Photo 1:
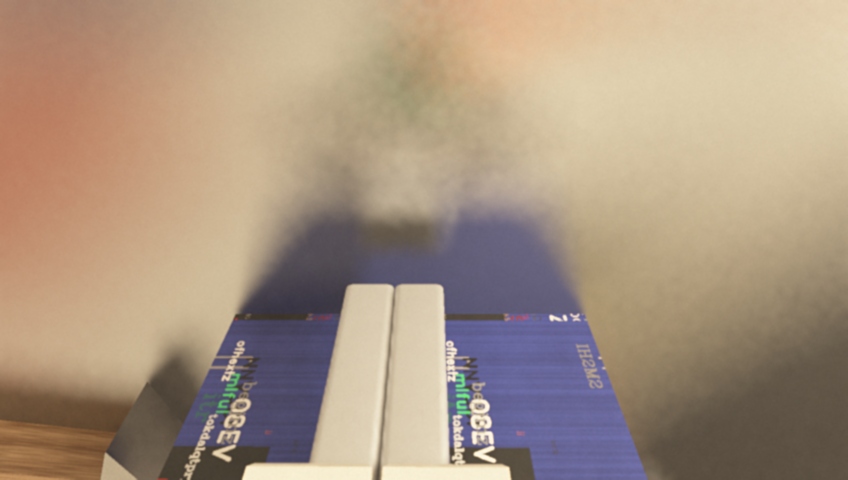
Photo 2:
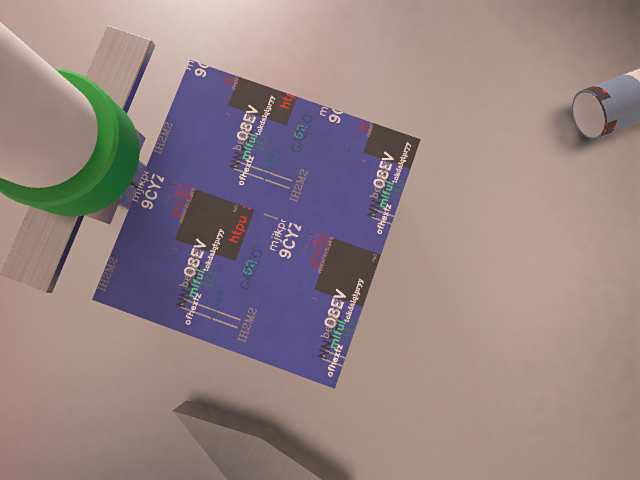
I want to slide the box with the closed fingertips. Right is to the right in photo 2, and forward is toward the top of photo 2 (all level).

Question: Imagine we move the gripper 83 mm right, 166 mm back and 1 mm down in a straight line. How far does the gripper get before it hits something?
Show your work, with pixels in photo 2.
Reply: Path of the gripper's tip: [145, 195] to [274, 469]
Height above the table: 15 mm to 14 mm
After 21 mm, a finger hits the box at [128, 210].
Answer: About 21 mm
